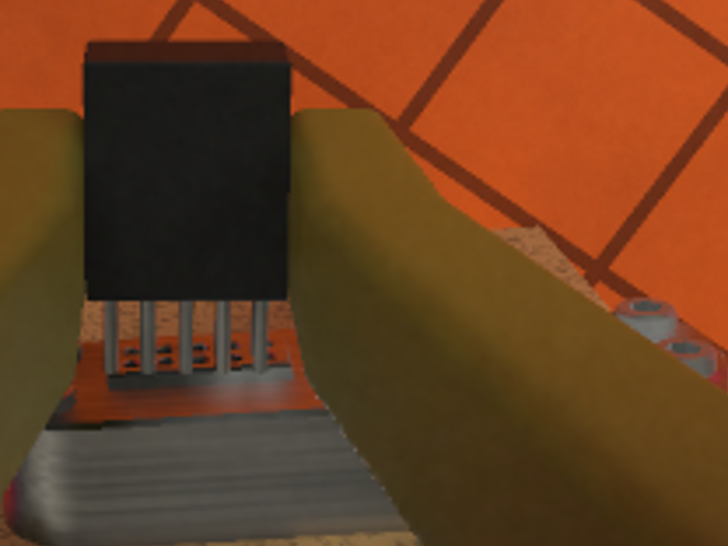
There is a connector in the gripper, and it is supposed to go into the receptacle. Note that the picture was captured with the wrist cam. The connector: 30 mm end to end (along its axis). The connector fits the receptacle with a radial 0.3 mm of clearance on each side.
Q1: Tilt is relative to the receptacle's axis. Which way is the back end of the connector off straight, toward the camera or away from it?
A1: Toward the camera, by 4.5°.

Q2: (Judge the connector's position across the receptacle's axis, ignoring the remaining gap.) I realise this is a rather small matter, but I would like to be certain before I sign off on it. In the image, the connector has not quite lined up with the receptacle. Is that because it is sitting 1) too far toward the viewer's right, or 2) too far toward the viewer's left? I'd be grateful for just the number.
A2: 2

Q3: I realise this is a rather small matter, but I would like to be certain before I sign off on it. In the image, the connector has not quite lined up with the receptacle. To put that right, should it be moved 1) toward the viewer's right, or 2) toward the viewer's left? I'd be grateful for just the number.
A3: 1

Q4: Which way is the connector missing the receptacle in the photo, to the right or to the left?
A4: It's missing it to the left.

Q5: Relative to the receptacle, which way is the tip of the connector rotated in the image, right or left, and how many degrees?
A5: Left, 3.6 degrees

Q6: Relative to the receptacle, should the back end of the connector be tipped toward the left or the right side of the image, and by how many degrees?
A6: Toward the left side, 3.6 degrees

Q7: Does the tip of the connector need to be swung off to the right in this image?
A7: Yes.

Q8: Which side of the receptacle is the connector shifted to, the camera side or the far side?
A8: The camera side, 14.8 mm.

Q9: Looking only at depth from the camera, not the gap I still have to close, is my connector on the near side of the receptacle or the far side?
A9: It's on the near side.
